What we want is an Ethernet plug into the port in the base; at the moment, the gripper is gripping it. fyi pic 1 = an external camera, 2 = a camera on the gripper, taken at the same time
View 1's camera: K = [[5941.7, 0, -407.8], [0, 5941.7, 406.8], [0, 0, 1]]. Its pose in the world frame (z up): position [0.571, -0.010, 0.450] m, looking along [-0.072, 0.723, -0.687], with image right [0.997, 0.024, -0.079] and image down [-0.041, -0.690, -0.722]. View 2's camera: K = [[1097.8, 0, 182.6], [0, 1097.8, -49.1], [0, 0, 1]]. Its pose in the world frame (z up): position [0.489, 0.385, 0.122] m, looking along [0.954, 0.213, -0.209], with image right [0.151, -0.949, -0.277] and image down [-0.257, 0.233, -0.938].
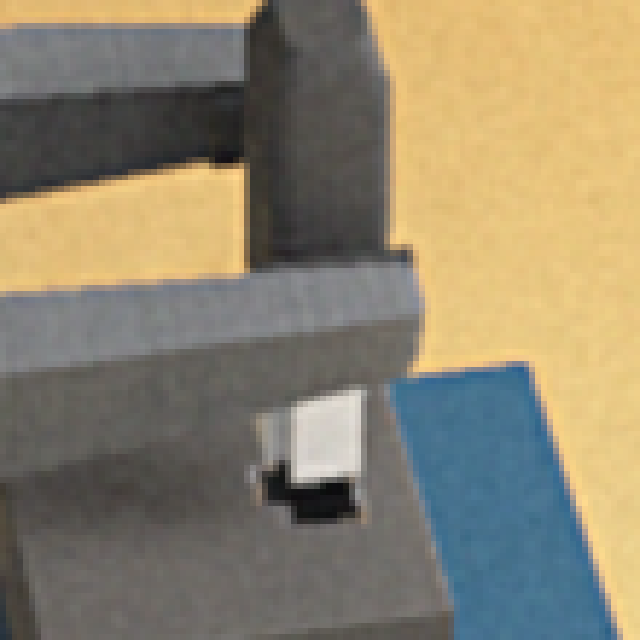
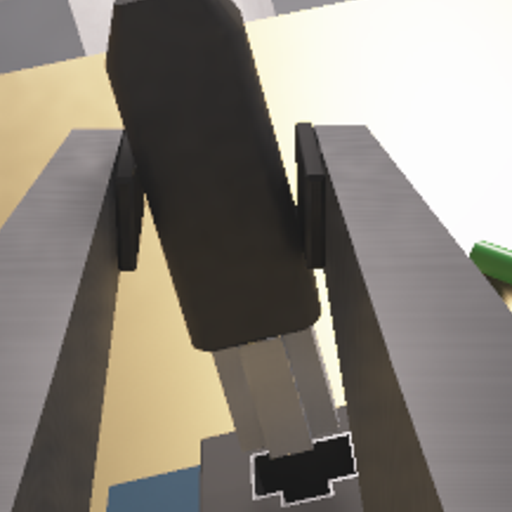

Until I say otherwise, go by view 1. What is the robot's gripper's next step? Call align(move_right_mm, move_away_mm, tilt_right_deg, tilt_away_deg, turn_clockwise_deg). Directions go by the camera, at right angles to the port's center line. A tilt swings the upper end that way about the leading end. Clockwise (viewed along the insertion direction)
align(0.1, -0.2, 0, 0, 0)
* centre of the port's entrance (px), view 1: [316, 481]
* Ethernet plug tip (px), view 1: [316, 438]
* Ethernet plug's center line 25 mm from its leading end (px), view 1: [317, 252]
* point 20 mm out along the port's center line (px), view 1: [317, 335]
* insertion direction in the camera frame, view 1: [0.08, 0.72, 0.69]
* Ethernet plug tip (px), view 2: [289, 424]
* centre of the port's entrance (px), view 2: [303, 465]
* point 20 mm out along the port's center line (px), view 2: [259, 319]
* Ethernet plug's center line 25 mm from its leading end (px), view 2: [233, 236]
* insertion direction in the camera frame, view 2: [0.28, 0.94, 0.21]
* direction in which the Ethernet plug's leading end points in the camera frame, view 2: [0.27, 0.94, 0.21]
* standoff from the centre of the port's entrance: 6 mm
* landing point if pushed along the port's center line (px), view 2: [302, 465]
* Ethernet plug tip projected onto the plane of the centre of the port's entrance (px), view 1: [315, 480]
